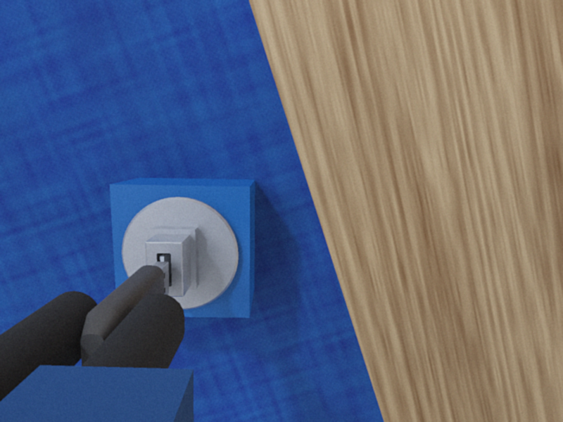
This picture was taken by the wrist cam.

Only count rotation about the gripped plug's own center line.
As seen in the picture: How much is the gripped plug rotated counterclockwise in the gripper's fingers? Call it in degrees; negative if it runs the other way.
0

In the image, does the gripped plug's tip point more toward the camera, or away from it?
away
